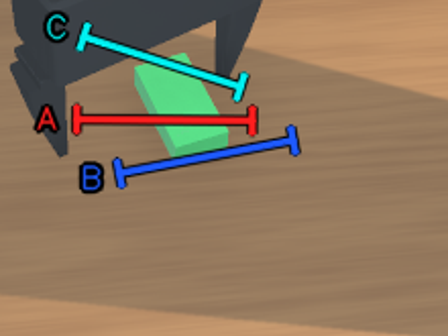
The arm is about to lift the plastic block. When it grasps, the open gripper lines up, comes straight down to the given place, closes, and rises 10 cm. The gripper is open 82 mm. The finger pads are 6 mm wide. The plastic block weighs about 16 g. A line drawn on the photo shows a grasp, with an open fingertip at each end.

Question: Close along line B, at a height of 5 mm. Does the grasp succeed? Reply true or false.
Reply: false
